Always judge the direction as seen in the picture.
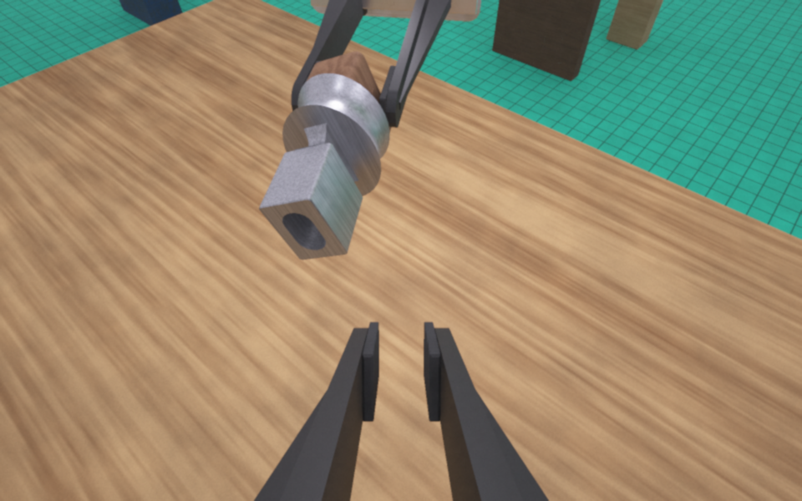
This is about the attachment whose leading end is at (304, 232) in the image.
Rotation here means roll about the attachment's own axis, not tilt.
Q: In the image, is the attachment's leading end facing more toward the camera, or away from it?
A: Toward
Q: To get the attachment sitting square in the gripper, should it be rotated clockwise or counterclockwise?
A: Clockwise
